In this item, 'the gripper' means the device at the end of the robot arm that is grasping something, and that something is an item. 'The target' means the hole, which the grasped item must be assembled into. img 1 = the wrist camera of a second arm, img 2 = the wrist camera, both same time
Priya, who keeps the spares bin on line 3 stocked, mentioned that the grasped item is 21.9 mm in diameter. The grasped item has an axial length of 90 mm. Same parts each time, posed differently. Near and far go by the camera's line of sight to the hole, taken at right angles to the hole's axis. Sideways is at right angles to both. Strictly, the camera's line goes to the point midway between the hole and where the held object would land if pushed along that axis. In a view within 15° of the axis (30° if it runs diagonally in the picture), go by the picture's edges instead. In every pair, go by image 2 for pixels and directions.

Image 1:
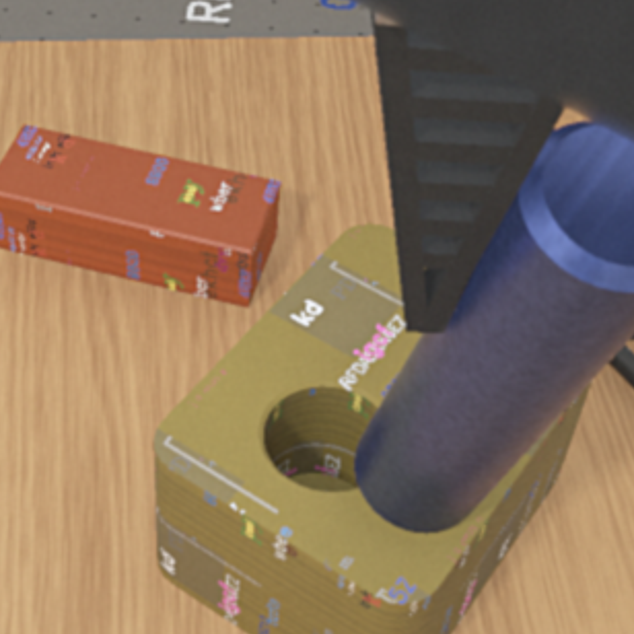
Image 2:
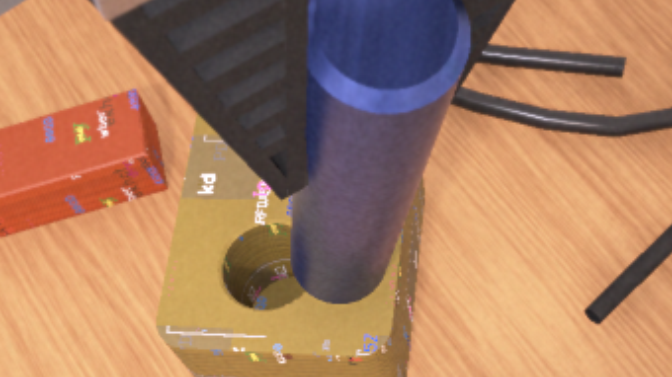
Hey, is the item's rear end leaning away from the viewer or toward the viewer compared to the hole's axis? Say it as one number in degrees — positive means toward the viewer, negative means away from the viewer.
14.3

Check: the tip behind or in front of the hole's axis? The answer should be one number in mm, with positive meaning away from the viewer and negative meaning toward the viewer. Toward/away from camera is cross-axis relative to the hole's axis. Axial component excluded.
-7.8

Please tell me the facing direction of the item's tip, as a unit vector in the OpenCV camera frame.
[-0.06, 0.15, 0.99]

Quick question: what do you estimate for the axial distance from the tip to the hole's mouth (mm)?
3.1 mm

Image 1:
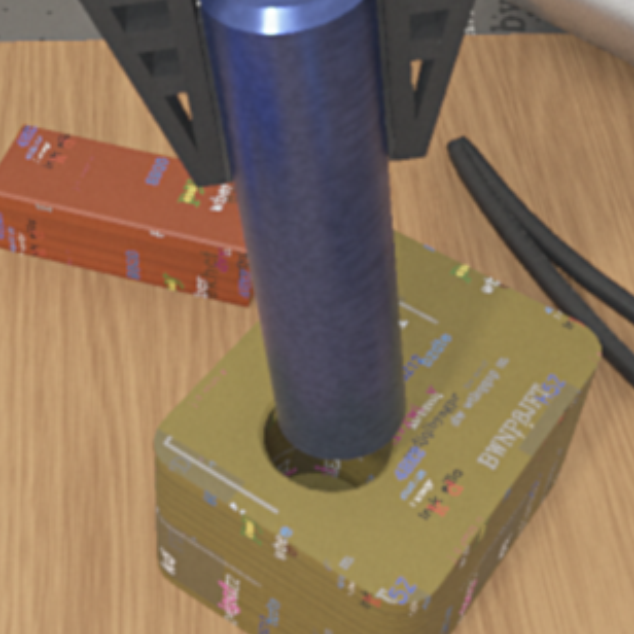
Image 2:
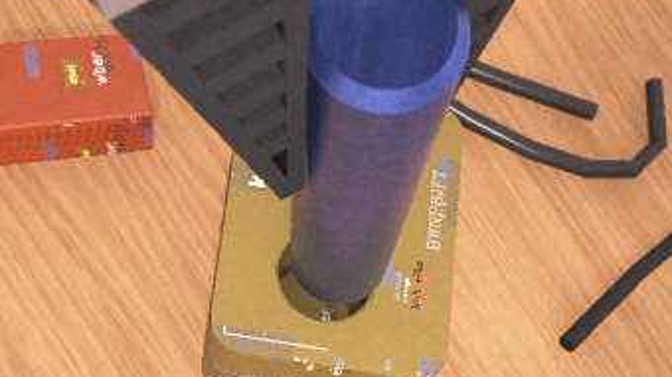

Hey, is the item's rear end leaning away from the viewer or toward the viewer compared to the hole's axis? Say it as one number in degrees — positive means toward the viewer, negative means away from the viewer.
7.8

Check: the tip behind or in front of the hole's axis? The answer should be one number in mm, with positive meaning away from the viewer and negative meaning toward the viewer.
1.7

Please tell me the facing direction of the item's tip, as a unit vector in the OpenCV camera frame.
[-0.06, 0.15, 0.99]

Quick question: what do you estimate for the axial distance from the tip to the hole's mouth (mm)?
5.6 mm

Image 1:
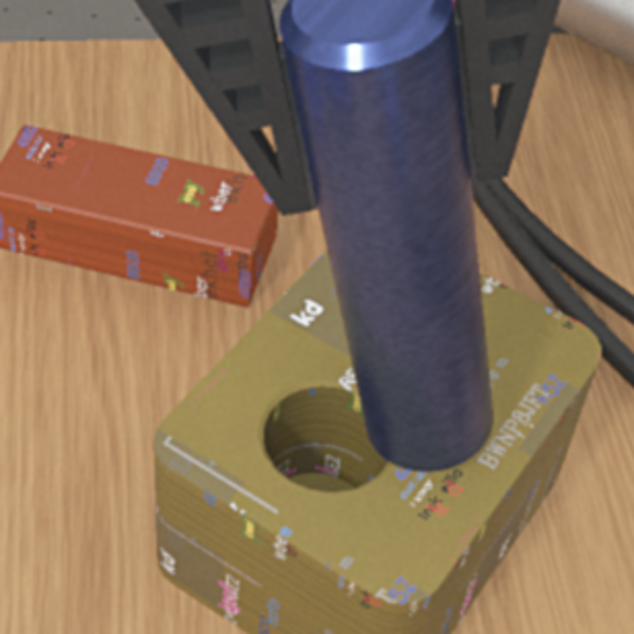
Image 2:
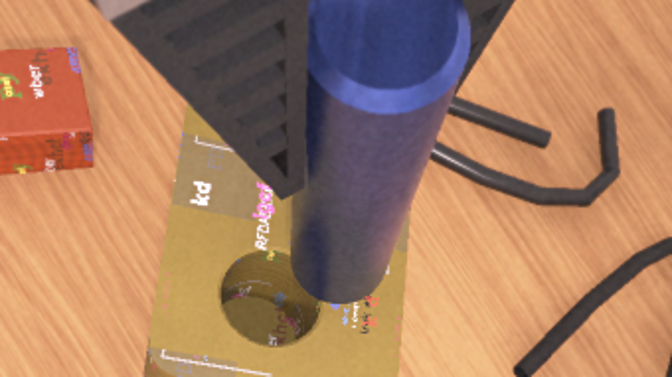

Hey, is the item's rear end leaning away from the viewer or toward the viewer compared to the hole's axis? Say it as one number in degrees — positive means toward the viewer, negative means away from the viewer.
11.0

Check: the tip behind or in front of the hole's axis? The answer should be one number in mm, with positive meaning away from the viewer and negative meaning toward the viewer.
14.7

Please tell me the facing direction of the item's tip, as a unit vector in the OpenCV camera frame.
[-0.06, 0.15, 0.99]

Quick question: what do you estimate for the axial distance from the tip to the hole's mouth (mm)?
2.1 mm

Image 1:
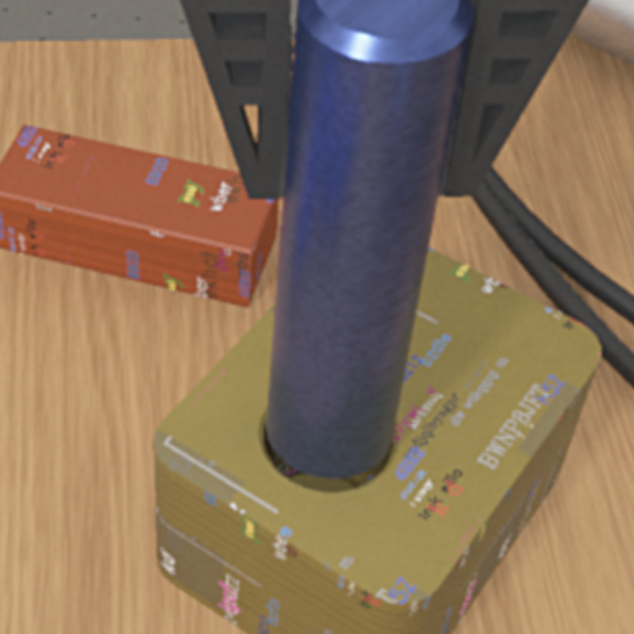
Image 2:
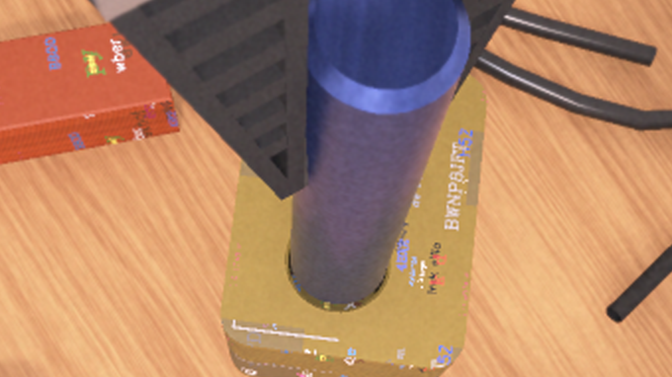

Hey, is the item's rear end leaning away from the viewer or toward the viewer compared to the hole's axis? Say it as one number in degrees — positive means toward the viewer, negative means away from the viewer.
0.0

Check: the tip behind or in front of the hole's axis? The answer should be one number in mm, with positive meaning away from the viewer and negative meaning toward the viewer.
0.0

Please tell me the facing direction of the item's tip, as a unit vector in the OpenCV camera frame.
[-0.06, 0.15, 0.99]

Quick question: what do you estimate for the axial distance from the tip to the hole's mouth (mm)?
0.5 mm
